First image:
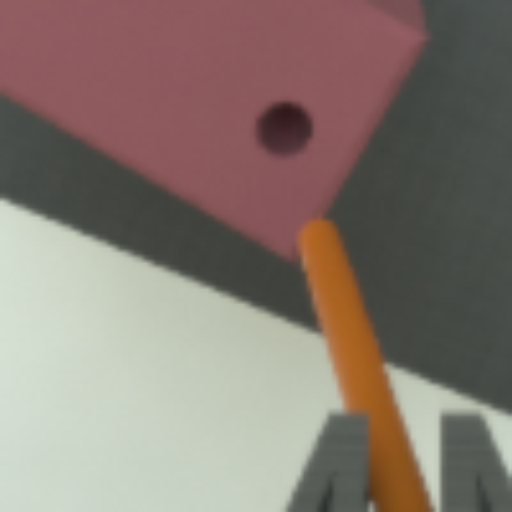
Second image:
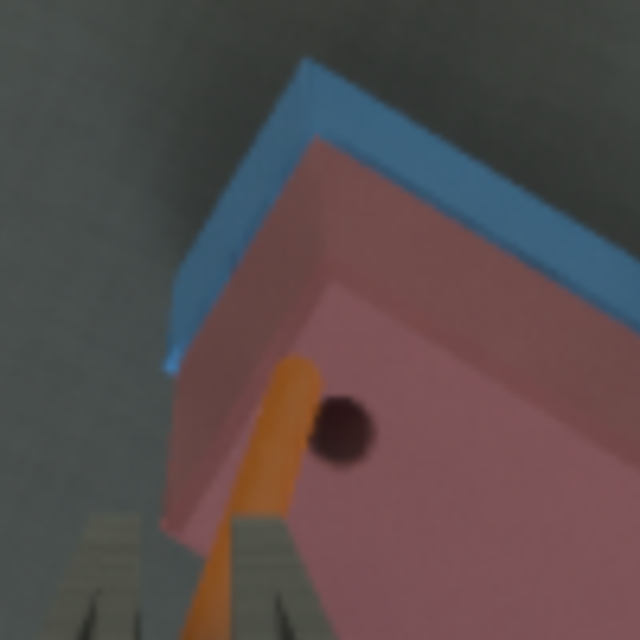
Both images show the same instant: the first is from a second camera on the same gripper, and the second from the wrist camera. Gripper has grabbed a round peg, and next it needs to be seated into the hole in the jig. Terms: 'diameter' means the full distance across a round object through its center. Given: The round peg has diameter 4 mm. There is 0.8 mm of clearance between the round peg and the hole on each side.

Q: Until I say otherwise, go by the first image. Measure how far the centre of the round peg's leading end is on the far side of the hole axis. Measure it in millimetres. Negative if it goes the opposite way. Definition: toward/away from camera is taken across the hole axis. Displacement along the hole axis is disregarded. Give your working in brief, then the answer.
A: The first image: tip at (317, 236), hole at (284, 131)
The second image: tip at (297, 378), hole at (339, 431)
Let g be the gap along the axis, d the offset away from the first image's camera, and s the offset to the right in the first image
s ≈ 4.3 mm
In the first image it looks 9.3 mm out along the axis: 0.33 g + 0.94 d - 0.04 s = 9.3
In the second image it looks -3.9 mm out along the axis: 0.44 g - 0.88 d - 0.16 s = -3.9
Solving: g = 7.6 mm, d = 7.4 mm
Answer: 7.4
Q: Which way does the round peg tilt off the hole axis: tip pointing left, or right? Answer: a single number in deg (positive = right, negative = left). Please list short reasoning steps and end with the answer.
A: Tip at (317, 236)
30 mm back along its center line: (370, 404)
If it were straight, that would be at (308, 403)
The difference has a component of 61.9 px right
At about 12.93 px/mm, that's 61.9 / 12.93 = 4.8 mm
Its rear end leans asin(4.8 / 30) = 9° that way, so its tip points left
Answer: -9
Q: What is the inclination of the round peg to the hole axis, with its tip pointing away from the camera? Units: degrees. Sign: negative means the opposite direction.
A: 0
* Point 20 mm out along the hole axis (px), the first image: (274, 209)
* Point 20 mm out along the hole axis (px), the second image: (351, 570)
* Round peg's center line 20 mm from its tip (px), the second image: (256, 510)
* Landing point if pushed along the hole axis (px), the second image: (296, 336)
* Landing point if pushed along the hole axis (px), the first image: (319, 205)
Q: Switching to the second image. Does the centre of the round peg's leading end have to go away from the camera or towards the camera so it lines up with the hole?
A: Away
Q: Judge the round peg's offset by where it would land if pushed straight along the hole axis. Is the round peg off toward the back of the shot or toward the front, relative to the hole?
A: Toward the front
